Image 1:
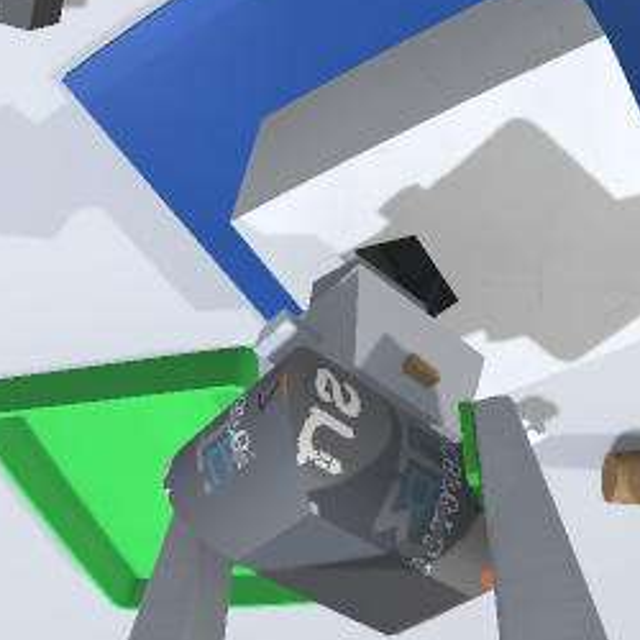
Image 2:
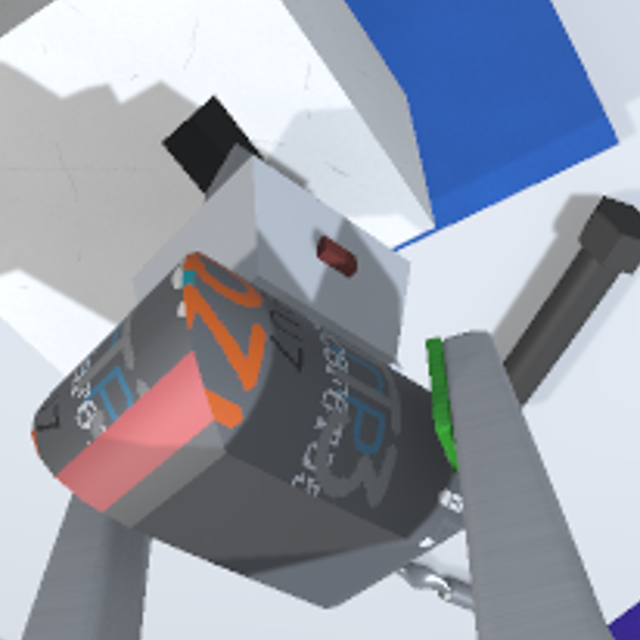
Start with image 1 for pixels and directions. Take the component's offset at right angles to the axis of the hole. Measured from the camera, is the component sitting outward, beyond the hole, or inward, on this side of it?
Inward
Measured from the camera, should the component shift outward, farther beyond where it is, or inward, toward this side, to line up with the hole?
Outward
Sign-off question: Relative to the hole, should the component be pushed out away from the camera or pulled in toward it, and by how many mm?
Out away from the camera, 1.9 mm
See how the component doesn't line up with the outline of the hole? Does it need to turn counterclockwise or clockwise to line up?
clockwise
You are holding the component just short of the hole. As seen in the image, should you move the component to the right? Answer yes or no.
Yes
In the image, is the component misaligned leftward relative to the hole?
Yes
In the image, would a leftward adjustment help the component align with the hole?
No
